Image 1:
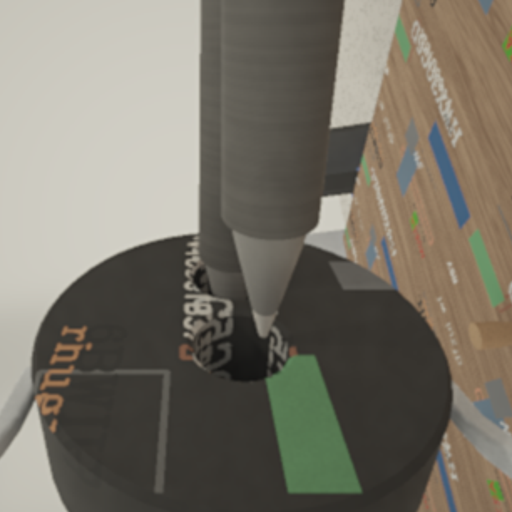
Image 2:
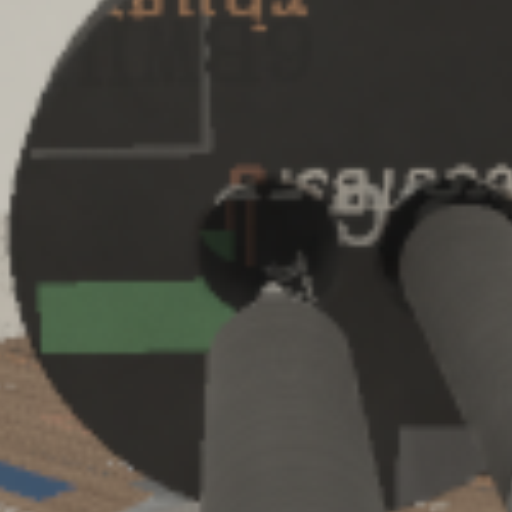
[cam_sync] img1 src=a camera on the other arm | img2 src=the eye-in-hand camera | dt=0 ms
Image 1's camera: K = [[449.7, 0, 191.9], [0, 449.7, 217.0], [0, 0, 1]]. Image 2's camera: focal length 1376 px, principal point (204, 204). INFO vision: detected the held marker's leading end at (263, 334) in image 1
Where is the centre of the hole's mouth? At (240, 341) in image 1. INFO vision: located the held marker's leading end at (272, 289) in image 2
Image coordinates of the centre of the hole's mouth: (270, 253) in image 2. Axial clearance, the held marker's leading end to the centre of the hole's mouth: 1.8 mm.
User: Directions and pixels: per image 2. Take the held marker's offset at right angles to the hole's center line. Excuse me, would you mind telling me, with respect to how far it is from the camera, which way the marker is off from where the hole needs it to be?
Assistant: Too far from the camera

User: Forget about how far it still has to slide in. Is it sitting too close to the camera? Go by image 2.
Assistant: No

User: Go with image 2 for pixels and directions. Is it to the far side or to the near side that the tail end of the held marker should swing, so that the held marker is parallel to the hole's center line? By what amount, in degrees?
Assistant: Far side, 2°

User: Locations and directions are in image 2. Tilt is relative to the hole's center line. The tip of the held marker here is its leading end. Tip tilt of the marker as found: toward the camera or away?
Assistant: As found, the tip is tilted 2° away from the camera.
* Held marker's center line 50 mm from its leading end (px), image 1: (276, 108)
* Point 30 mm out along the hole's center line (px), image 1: (247, 219)
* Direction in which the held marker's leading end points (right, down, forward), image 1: [0.03, 0.88, 0.47]
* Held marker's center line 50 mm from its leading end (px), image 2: (285, 438)
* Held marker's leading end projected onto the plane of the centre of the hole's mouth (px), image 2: (271, 285)
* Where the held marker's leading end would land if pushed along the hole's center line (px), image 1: (262, 340)

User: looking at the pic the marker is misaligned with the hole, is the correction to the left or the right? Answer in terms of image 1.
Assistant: to the left

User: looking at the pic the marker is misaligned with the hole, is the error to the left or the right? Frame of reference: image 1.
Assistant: to the right
